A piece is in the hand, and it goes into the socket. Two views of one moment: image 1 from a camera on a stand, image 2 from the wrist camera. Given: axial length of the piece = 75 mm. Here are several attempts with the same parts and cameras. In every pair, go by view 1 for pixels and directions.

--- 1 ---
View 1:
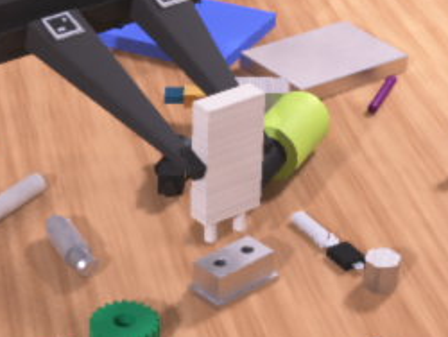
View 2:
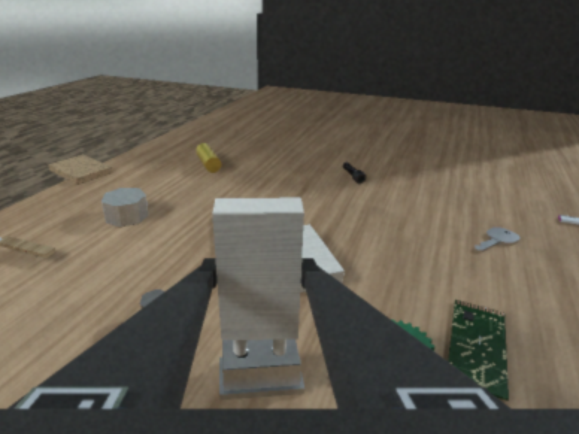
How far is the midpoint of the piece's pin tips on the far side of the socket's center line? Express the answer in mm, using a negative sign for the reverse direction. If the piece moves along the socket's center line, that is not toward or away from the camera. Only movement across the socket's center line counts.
6.5
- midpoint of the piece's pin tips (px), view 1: (224, 234)
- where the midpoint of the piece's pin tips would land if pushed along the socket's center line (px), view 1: (224, 248)

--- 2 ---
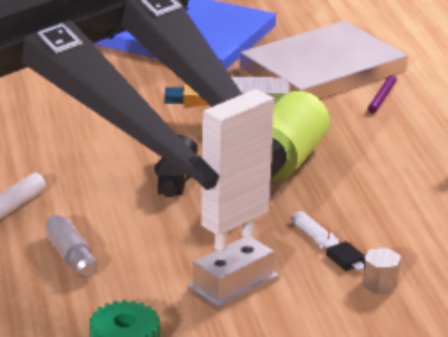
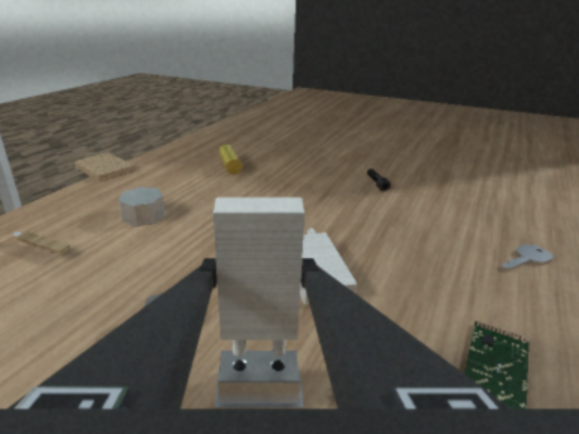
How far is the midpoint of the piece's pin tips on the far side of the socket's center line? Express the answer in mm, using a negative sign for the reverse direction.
0.0
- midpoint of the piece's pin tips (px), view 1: (234, 241)
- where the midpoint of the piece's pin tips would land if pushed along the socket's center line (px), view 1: (233, 256)

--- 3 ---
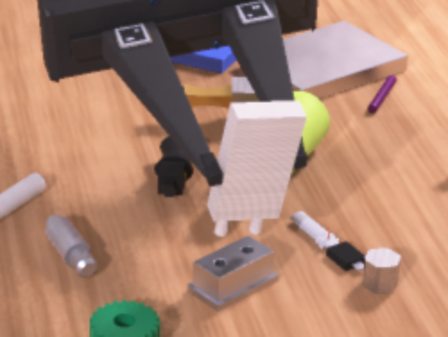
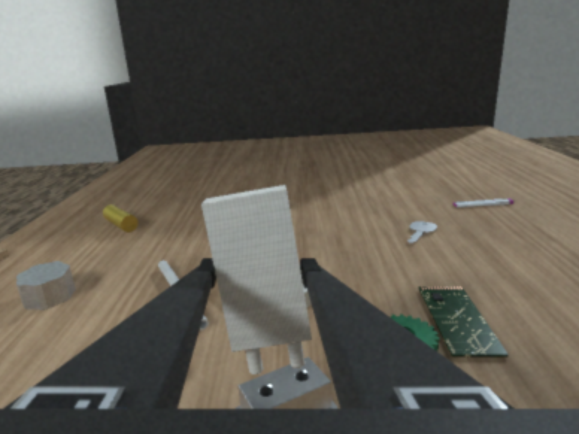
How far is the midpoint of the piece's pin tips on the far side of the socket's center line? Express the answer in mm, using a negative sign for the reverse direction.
4.1
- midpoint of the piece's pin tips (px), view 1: (237, 232)
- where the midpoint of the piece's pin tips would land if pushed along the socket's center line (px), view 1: (236, 251)

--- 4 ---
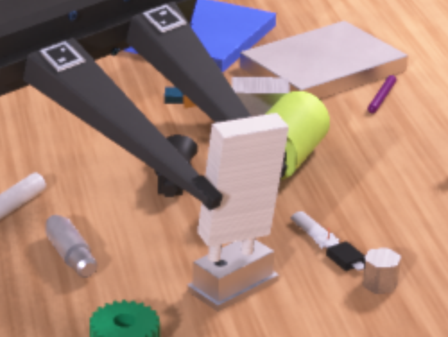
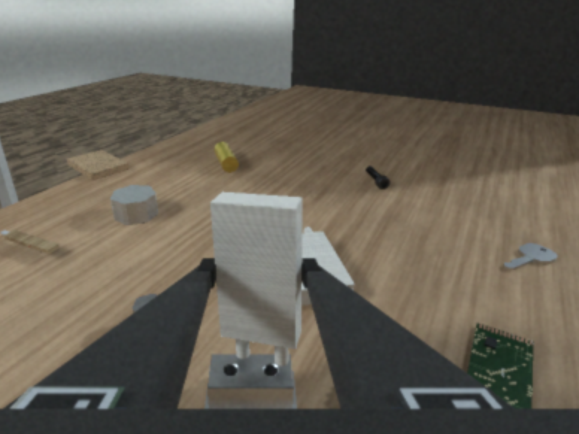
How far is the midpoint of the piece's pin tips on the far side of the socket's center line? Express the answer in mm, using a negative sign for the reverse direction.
-5.4
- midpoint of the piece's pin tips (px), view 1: (230, 255)
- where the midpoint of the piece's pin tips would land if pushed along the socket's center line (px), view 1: (230, 262)
